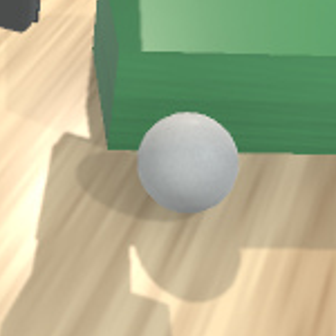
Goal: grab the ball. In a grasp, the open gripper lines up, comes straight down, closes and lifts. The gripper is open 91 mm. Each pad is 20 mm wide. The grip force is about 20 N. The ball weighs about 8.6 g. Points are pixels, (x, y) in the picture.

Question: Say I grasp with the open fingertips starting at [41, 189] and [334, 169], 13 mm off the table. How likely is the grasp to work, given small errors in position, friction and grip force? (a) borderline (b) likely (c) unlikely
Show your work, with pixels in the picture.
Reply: Way in: clear.
The fingers overlap it by 17 mm from their tips.
Width at the pads: 29 mm
Once gripped, the pads press on it head-on.
Weight: about 8.6 g
Center of mass: [187, 162], 6 mm horizontally from the middle of where it's gripped
The pads can hold that.
Answer: b
